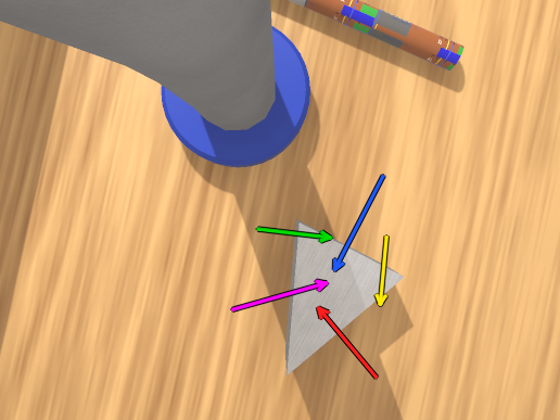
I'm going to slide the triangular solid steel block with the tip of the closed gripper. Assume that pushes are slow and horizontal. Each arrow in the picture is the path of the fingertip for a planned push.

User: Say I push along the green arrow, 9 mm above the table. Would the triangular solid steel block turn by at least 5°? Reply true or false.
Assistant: true
